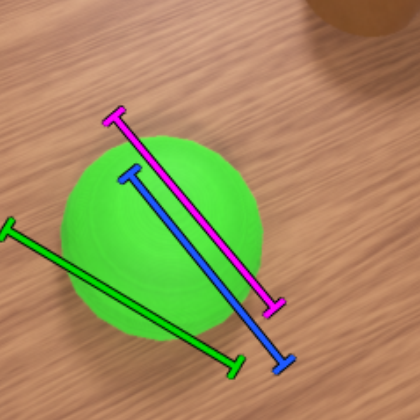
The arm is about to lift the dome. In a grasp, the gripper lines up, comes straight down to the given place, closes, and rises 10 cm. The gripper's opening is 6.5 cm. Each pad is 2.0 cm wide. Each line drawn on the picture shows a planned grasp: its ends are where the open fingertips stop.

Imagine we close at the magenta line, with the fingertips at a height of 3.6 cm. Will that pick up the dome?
No
